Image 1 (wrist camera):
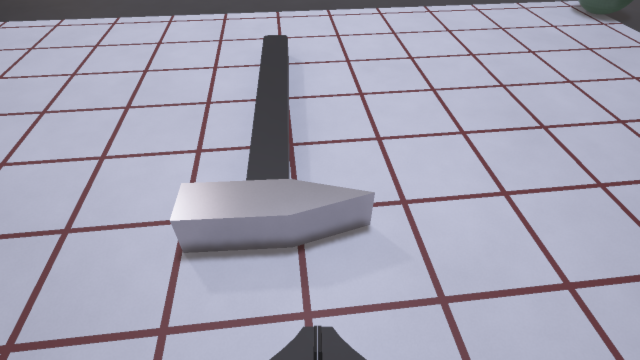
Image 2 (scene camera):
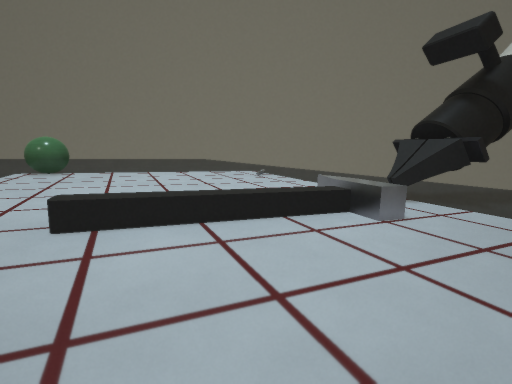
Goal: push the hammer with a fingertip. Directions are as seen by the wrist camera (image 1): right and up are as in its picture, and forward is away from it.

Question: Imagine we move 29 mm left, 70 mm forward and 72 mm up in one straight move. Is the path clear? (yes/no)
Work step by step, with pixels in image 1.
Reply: Path of the gripper's tip: (317, 343) to (264, 149)
Height above the table: 16 mm to 20 mm
After 51 mm, a finger hits the hammer at (278, 215).
Answer: no

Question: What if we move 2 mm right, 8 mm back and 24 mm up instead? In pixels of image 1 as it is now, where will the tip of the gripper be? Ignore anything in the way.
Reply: (324, 278)
